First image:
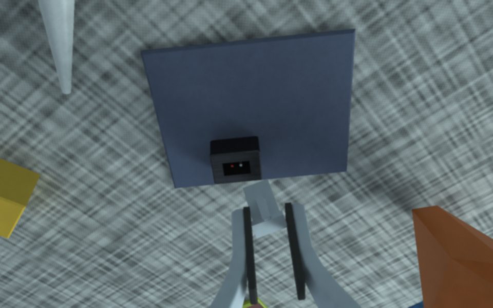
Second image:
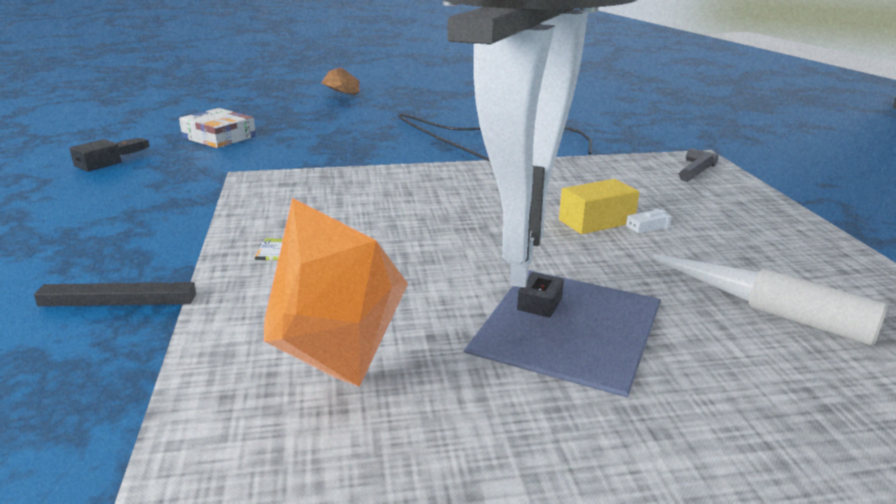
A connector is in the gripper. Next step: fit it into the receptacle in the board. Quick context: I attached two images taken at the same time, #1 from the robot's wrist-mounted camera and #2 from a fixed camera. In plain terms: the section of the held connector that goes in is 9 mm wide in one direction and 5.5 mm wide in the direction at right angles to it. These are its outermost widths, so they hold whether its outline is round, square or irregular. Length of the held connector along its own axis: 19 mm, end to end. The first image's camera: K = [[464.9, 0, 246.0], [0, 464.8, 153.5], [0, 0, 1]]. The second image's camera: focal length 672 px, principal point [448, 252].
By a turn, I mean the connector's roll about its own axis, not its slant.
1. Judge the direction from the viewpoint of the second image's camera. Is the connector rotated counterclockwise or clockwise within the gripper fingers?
counterclockwise

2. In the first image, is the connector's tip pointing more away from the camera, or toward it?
away

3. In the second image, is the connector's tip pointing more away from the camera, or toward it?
away

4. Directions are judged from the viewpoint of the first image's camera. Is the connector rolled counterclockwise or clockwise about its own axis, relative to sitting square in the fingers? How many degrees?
counterclockwise, 11.7 deg
